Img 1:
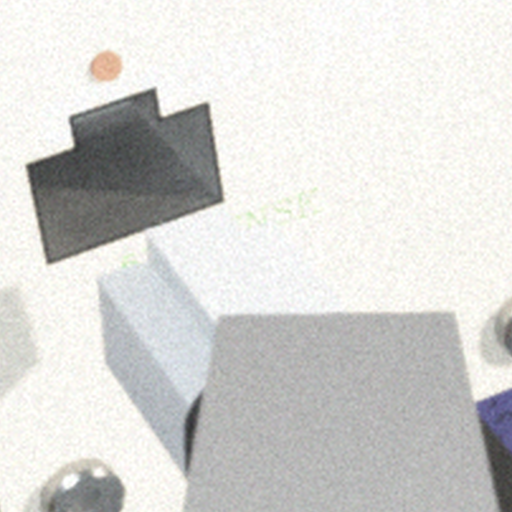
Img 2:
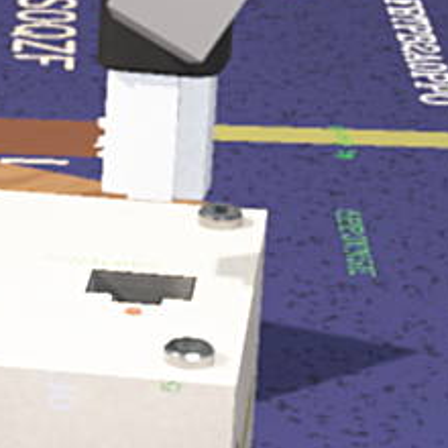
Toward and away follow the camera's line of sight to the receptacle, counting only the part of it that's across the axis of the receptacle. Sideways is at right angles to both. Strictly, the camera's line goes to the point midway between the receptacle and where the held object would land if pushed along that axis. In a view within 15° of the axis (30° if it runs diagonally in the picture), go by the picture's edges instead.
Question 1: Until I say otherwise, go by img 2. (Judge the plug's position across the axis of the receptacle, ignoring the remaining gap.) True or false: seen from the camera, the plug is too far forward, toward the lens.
False

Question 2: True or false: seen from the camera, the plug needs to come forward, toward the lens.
True

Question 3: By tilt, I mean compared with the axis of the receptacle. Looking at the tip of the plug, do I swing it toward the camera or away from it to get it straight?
Away

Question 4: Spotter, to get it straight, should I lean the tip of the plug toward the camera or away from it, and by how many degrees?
Away from the camera, 6°

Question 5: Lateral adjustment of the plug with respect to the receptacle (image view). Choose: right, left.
Left

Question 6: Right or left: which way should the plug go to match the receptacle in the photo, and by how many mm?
Left, 1.3 mm

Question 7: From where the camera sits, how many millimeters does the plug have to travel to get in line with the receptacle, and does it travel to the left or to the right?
1.3 mm, to the left
